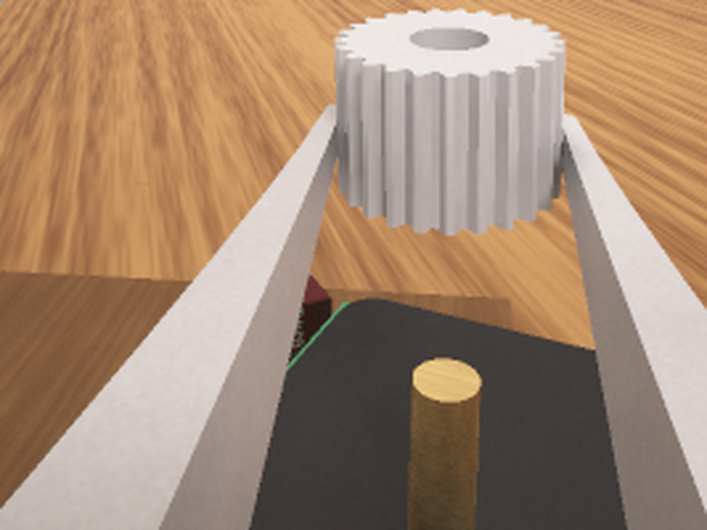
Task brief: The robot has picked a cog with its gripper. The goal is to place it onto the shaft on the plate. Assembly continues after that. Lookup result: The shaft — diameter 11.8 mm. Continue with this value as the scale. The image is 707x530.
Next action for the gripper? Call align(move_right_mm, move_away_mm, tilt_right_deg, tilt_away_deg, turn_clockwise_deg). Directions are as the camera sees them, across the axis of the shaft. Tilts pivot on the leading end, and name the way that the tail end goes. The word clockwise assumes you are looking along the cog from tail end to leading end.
align(0.8, 10.0, 2, 4, 0)

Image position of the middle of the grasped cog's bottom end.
(448, 178)

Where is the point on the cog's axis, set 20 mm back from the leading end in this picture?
(449, 55)

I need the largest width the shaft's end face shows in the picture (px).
68 px

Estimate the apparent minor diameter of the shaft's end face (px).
42 px

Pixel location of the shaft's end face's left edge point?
(412, 377)

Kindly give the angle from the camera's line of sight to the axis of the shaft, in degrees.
57°

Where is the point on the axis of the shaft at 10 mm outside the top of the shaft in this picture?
(448, 324)

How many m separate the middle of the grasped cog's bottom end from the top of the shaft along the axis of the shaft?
0.040 m

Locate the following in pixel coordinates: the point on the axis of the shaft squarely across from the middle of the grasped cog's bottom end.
(454, 155)

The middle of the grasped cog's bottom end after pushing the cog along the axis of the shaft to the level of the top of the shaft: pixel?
(440, 417)
